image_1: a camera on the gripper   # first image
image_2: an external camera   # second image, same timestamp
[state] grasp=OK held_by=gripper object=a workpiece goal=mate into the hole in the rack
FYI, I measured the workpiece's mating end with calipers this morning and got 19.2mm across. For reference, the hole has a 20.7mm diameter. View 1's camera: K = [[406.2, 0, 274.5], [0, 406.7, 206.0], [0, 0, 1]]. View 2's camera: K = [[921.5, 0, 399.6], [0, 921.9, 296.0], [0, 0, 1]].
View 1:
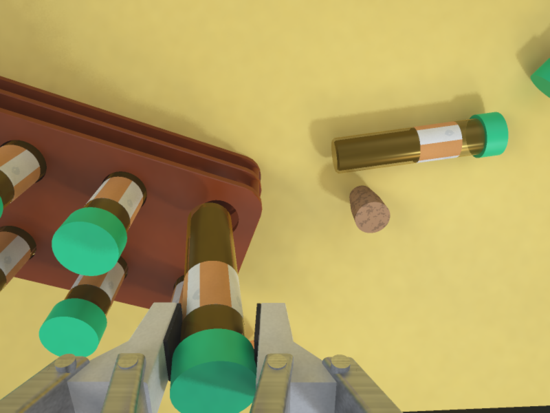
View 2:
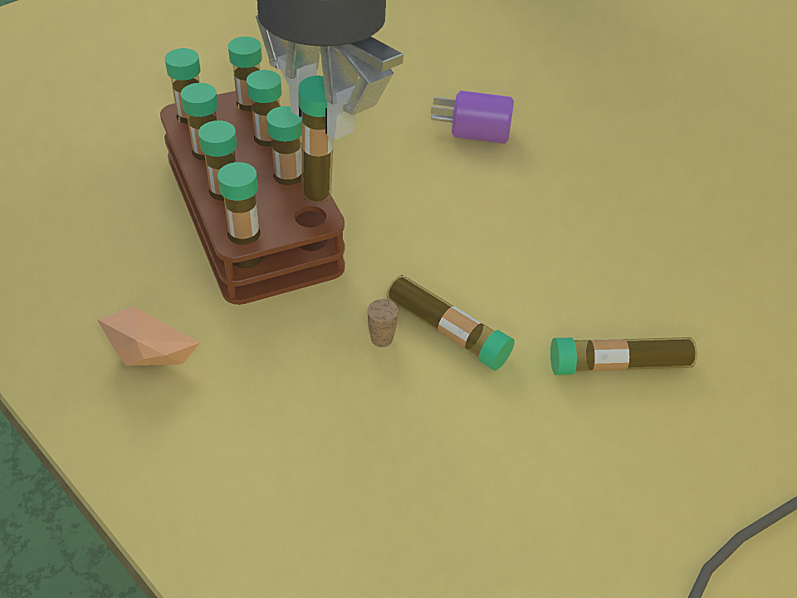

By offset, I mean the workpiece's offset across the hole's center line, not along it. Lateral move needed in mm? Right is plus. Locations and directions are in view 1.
3.4 mm
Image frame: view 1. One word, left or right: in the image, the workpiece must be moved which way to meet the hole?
right
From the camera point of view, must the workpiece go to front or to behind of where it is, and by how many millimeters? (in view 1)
To behind, 6.6 mm
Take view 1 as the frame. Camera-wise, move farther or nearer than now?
Farther
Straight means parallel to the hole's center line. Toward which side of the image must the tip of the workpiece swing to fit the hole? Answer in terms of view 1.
Right
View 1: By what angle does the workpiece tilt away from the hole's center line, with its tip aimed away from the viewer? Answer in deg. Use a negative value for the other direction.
-1
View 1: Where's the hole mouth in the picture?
(217, 219)
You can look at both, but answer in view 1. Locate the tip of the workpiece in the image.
(209, 220)
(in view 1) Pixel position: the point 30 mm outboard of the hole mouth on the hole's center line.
(211, 254)
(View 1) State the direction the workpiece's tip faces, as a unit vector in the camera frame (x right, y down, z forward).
[-0.16, -0.48, 0.86]
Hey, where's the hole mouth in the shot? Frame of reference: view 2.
(310, 216)
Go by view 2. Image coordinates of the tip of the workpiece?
(316, 193)
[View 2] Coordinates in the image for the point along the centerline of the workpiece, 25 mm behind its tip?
(317, 166)
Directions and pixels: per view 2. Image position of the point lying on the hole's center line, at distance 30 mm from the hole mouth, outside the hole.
(308, 180)
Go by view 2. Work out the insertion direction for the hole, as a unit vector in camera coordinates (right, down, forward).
[-0.04, 0.68, 0.73]
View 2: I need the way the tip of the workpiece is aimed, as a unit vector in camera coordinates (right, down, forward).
[-0.09, 0.60, 0.80]
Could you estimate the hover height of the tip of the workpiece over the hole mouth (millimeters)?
14.2
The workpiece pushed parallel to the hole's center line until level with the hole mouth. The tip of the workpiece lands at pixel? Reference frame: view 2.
(317, 210)
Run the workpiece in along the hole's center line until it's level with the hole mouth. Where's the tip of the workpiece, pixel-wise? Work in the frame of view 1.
(212, 206)
